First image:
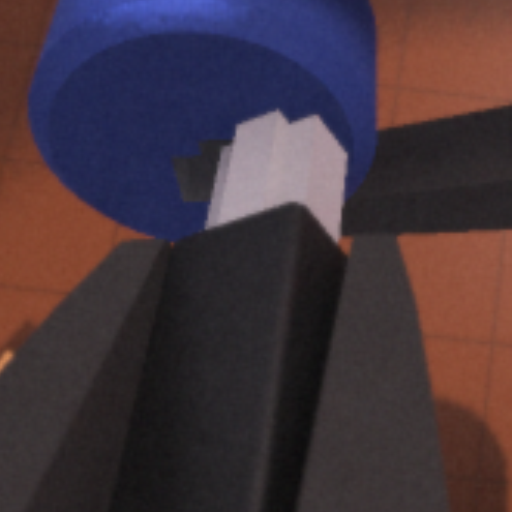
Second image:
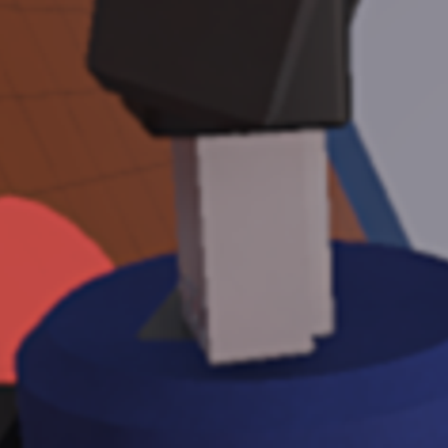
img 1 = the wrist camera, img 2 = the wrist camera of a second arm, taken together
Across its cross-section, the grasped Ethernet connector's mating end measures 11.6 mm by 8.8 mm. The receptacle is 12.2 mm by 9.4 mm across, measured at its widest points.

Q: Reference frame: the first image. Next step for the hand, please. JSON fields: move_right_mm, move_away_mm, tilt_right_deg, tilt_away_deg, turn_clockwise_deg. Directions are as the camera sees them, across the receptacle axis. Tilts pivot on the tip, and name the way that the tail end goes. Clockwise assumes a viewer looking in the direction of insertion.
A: {"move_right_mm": -5.3, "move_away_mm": 5.5, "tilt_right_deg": 3, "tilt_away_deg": -1, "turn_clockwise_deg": 23}

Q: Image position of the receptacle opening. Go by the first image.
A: (232, 177)

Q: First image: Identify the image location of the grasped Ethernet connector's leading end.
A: (285, 149)

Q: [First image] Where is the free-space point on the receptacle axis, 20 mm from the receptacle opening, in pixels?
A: (213, 323)

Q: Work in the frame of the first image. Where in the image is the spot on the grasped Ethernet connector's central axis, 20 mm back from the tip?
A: (262, 297)

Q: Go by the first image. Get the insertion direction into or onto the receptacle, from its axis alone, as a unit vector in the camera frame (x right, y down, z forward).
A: [-0.06, -0.69, 0.72]

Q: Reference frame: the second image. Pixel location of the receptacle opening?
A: (206, 309)

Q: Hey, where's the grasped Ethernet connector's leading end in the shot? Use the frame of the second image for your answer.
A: (245, 334)

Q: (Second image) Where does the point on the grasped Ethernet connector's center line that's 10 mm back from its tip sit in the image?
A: (237, 192)

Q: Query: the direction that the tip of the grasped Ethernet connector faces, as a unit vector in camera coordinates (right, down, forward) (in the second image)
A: [-0.01, 0.97, 0.26]

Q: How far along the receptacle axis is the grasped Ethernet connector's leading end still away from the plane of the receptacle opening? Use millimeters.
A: 0 mm

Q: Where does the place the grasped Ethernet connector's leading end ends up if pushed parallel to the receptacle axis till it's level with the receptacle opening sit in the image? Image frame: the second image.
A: (245, 340)

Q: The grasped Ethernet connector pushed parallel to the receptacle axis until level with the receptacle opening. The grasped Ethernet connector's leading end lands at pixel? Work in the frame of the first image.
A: (285, 146)

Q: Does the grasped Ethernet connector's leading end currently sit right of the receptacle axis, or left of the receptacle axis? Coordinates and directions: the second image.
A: right

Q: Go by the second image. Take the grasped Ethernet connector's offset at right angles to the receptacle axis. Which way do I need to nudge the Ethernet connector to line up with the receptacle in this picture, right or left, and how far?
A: Left, 3 mm
